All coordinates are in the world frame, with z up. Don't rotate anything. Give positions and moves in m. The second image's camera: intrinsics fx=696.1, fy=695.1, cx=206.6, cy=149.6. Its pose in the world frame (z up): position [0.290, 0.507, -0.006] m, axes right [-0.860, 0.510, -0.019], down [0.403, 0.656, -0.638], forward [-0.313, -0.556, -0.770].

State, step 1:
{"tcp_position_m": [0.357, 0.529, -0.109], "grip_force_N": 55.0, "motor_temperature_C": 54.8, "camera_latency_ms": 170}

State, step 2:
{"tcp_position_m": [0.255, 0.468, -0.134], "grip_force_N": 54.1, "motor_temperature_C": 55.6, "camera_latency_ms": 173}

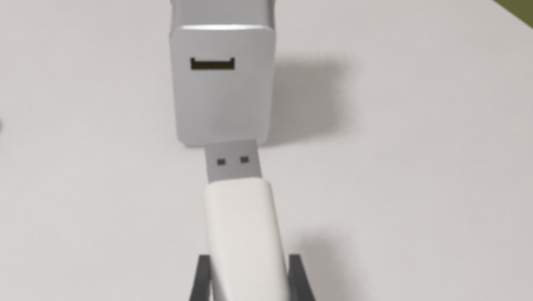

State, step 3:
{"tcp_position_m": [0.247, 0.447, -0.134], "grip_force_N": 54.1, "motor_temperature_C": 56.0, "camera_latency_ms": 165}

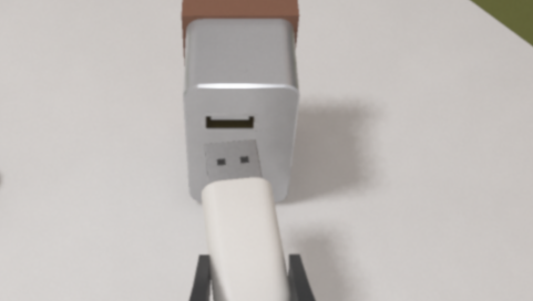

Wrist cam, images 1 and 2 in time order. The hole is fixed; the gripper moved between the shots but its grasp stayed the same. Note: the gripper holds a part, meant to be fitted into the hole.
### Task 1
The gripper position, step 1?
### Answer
[0.357, 0.529, -0.109]

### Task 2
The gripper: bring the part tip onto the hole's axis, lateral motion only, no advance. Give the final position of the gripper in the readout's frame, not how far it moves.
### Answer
[0.247, 0.447, -0.141]

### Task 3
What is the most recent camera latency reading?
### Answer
165 ms
